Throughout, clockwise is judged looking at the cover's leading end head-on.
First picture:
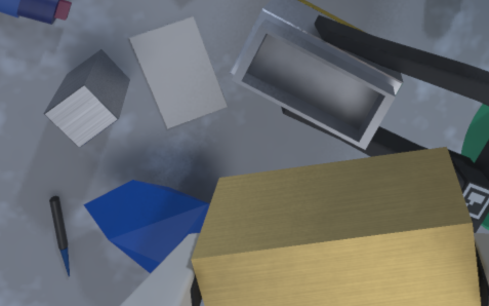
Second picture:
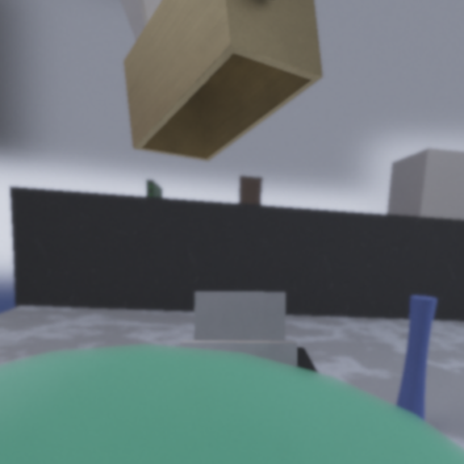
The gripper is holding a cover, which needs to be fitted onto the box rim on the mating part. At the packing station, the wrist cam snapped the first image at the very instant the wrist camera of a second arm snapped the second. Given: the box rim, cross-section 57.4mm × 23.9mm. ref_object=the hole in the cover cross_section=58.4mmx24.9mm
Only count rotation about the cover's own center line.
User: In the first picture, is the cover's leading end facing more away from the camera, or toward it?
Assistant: Away
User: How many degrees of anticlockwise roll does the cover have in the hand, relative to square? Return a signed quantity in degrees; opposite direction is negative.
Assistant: -9
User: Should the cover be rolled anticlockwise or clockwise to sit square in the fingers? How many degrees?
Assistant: 9° anticlockwise
